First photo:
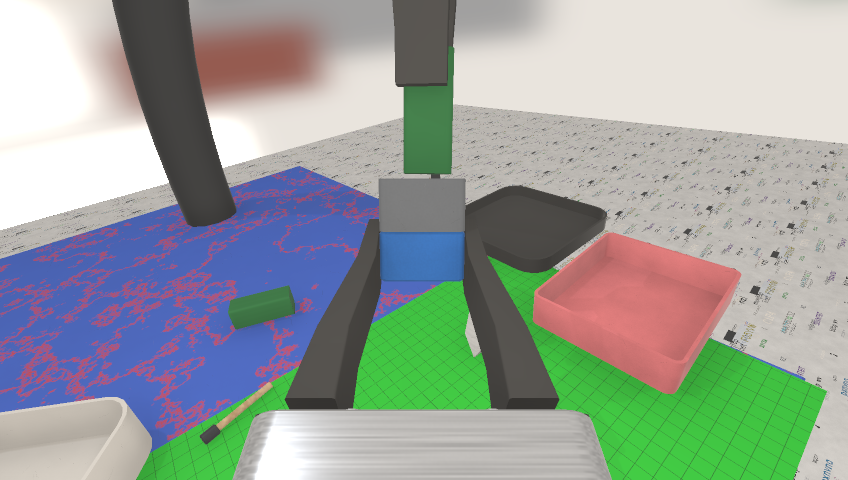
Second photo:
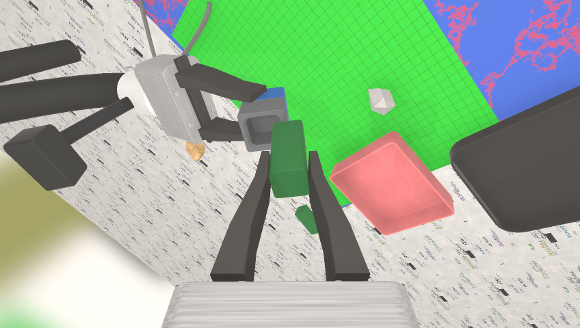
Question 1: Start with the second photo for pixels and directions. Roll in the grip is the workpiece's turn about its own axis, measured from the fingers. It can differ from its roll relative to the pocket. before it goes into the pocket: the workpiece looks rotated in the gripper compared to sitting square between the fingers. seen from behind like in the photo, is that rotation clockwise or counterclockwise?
counterclockwise

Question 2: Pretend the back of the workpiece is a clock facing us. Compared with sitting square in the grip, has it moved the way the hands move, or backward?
It has moved backward, 9°.

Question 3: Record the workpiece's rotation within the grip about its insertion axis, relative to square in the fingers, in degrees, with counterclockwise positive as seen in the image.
+9°

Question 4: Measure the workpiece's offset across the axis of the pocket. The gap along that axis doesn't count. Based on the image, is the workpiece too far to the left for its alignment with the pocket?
No

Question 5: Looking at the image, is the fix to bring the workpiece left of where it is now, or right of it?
The fix is to bring it left.

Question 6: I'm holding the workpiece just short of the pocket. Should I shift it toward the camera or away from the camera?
I should shift it away from the camera.
